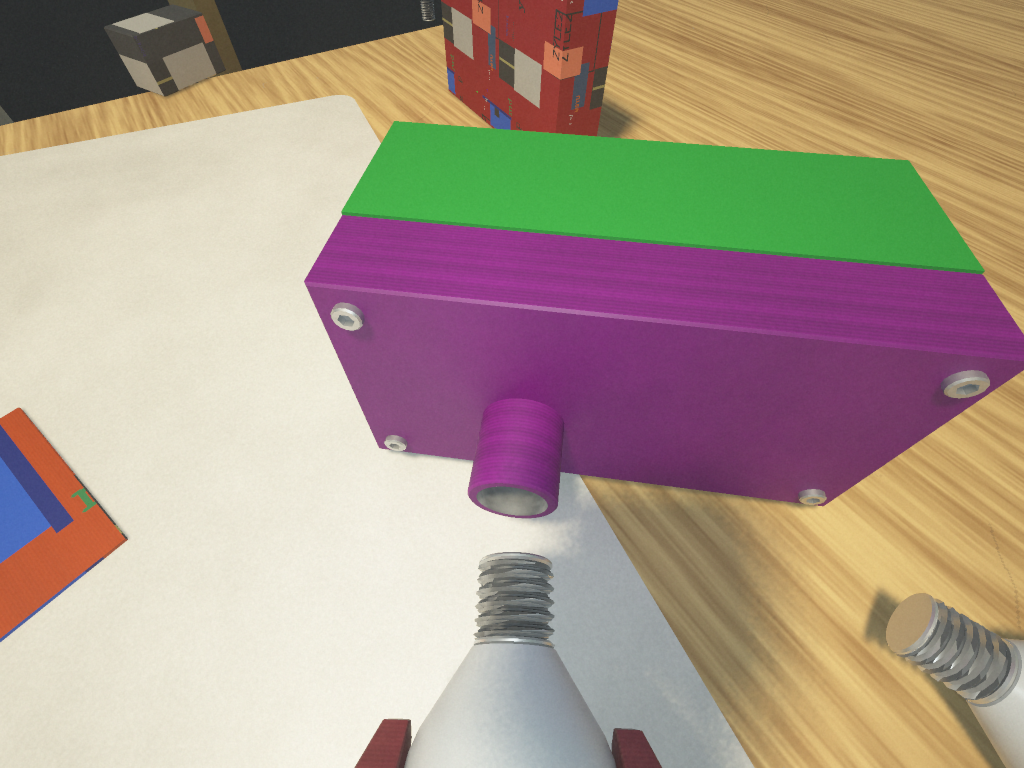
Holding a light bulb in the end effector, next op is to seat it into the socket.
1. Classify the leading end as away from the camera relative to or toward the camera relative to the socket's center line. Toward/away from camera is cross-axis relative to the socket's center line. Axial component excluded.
Toward
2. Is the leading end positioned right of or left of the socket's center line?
Right
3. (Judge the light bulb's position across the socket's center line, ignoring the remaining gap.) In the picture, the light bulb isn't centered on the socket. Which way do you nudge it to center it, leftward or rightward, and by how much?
Leftward, 2 mm
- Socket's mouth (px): (511, 501)
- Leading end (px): (515, 561)
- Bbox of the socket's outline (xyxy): [476, 486, 547, 515]
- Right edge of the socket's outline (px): (547, 507)
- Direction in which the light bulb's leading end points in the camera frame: [0.04, -0.81, 0.59]
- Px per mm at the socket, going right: 5.8
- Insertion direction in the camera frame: [0.14, -0.80, 0.59]
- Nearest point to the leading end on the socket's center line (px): (503, 562)
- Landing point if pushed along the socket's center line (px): (523, 500)
